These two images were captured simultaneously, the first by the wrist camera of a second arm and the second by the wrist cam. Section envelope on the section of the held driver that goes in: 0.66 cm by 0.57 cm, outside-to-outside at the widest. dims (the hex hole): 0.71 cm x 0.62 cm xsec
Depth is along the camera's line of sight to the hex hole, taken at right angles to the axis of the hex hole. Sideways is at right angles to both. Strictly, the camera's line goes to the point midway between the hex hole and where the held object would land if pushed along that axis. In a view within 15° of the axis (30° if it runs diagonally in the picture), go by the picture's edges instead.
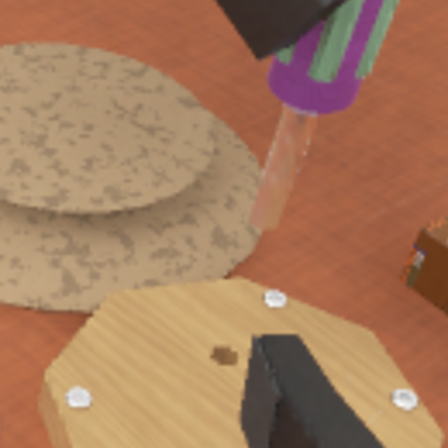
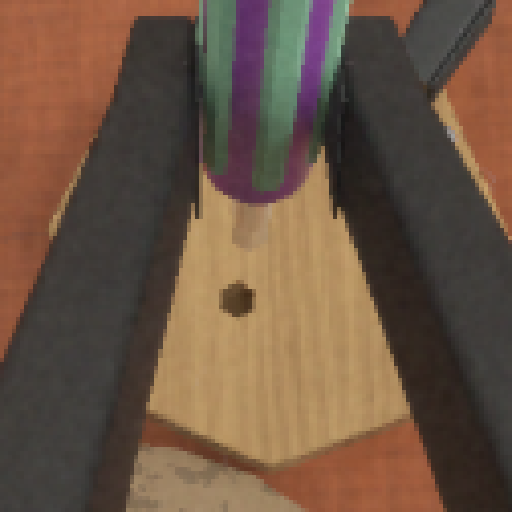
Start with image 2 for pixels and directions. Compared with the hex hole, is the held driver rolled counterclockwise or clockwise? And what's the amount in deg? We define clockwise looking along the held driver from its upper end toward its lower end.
Hard to tell from this view: probably between 13° clockwise and 15° counterclockwise. A closer look or another angle would help.
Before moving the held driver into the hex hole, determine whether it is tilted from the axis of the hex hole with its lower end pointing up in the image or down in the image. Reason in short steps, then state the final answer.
Lower end at [248, 233]
50 mm back along its center line: [262, 101]
If it were straight, that would be at [242, 127]
The difference has a component of 25.5 px up in the image
At about 7.08 px/mm, that's 25.5 / 7.08 = 3.6 mm
Its upper end leans asin(3.6 / 50) = 4° that way, so its lower end points down in the image
Final answer: down
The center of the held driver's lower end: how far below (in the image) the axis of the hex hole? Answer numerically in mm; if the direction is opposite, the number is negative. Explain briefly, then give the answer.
Lower end at [248, 233], hex hole at [237, 299]
Gap along the axis ≈ 40.3 mm
Pushed straight in, it lands at [252, 293]
Its miss has a component of 5.8 px up in the image
Scale that way ≈ 5.18 px/mm
Offset = 5.8 / 5.18 = 1.1 mm
Final answer: -1.1
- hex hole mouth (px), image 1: [224, 355]
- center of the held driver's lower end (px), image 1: [263, 221]
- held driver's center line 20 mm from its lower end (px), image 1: [291, 143]
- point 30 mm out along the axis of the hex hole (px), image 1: [256, 253]
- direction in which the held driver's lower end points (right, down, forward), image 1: [-0.06, 0.63, 0.77]
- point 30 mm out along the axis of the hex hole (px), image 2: [233, 257]
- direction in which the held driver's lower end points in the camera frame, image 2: [0.00, 0.44, 0.90]
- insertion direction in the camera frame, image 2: [0.05, 0.38, 0.93]
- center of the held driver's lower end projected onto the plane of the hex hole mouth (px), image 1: [219, 363]
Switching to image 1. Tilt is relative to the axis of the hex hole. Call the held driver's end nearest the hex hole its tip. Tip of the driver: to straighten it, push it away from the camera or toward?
Toward
